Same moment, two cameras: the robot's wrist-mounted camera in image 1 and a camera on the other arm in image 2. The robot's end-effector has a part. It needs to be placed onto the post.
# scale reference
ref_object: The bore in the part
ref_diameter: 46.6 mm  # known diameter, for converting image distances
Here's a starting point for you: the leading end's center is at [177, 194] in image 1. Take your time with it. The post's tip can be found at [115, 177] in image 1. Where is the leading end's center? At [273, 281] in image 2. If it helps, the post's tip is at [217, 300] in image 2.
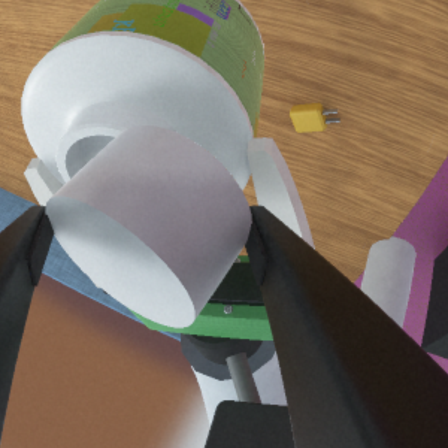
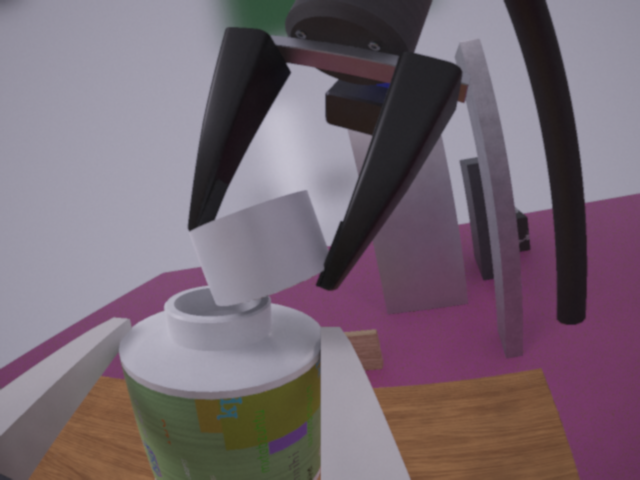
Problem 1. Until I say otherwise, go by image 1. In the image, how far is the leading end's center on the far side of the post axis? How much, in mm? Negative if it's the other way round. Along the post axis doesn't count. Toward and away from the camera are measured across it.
-14
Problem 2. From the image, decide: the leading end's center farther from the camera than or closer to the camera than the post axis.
Closer
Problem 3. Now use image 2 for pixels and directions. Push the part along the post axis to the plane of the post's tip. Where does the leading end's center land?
[274, 301]
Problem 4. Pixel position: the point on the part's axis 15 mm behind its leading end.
[260, 246]
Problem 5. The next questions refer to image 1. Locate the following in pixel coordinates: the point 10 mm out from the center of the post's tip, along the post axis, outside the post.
[105, 199]
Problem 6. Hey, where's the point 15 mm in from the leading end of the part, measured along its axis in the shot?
[147, 229]
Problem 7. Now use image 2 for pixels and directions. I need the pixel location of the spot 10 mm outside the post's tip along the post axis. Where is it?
[215, 277]
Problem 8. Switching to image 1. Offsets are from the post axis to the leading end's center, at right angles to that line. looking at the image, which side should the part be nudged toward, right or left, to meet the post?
left
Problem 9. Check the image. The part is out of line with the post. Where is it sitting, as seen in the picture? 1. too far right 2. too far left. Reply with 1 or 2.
1
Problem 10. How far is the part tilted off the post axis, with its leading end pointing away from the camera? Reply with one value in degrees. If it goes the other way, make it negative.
-8
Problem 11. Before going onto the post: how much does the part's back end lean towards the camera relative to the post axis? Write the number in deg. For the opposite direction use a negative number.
-8
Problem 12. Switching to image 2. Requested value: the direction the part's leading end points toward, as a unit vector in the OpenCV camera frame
[0.33, 0.94, 0.09]
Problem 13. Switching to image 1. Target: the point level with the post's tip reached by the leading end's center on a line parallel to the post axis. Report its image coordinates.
[183, 174]
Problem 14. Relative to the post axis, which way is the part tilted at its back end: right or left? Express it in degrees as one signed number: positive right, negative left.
-18
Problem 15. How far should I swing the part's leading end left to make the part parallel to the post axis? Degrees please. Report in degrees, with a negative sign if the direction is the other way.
18
